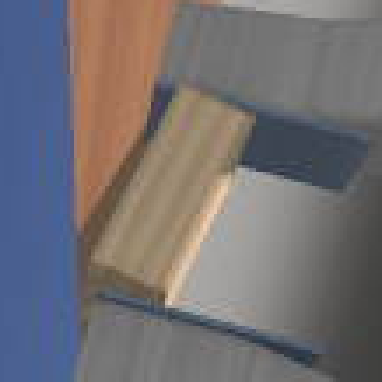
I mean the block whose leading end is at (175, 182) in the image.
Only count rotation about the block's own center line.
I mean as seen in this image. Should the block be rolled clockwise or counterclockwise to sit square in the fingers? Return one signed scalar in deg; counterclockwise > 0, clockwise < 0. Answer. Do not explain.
11
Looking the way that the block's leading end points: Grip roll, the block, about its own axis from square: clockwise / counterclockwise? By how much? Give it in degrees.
Counterclockwise, 11°
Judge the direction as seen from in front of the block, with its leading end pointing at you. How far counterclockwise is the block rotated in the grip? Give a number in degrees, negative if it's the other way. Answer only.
-11
